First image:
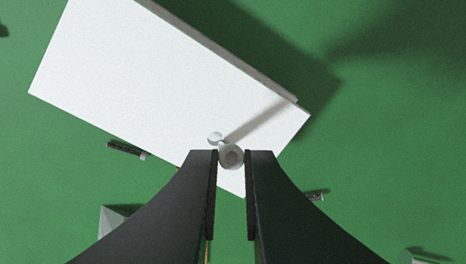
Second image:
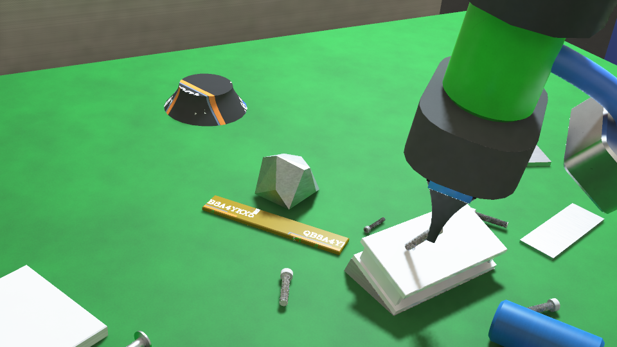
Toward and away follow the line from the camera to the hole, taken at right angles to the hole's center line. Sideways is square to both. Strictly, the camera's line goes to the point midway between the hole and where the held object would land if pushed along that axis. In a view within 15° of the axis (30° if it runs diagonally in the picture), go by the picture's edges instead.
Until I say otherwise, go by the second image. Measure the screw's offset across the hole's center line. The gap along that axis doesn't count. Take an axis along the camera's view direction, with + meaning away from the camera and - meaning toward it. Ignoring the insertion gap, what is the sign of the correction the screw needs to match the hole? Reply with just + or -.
+
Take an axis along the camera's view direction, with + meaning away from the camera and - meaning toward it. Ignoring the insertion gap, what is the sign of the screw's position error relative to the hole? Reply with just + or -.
-
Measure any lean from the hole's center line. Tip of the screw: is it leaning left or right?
Left.
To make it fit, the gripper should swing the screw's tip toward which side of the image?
Right
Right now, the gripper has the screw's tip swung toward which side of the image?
Left
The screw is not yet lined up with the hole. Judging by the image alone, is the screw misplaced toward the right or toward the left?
Toward the left
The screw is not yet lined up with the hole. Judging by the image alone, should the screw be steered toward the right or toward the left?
Toward the right
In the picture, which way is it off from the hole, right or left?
left
